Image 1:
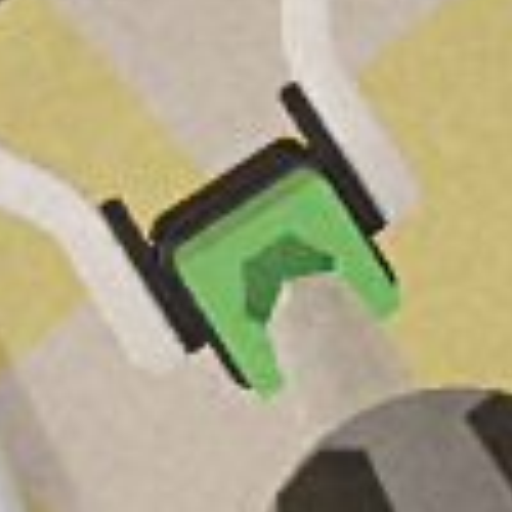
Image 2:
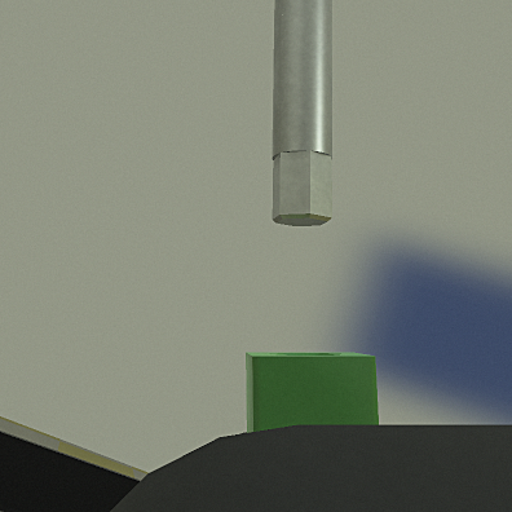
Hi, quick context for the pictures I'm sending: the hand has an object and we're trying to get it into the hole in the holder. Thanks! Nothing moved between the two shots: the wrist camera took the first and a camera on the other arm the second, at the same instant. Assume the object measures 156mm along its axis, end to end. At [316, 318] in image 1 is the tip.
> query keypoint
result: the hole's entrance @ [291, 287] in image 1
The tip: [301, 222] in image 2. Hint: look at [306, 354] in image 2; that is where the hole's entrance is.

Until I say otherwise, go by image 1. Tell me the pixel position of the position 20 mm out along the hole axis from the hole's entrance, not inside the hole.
[316, 320]
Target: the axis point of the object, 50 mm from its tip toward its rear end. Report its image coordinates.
[381, 449]
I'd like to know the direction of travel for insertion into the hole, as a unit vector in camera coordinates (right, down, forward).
[-0.14, 0.05, 0.99]
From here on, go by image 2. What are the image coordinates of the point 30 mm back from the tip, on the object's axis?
[302, 38]
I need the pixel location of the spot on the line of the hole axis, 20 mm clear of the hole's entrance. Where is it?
[302, 218]
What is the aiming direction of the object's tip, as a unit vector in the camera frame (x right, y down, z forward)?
[-0.04, 0.98, -0.20]
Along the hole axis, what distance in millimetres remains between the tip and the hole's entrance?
19.5 mm
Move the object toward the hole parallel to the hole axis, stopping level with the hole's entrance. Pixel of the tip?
[305, 354]
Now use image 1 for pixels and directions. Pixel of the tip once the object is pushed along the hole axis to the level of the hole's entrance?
[292, 286]
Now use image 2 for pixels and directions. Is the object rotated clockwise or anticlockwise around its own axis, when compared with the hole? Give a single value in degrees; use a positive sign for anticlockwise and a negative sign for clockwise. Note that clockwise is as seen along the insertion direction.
-23
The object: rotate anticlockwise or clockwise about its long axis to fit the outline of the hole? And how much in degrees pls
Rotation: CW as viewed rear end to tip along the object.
anticlockwise, 23 degrees
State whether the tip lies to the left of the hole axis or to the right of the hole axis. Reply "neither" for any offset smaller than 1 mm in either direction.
neither
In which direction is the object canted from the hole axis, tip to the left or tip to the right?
left
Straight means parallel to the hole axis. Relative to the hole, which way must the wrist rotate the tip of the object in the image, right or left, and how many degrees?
Right, 2 degrees
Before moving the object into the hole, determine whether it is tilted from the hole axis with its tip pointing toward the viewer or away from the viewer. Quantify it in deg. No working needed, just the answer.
toward, 1 degree
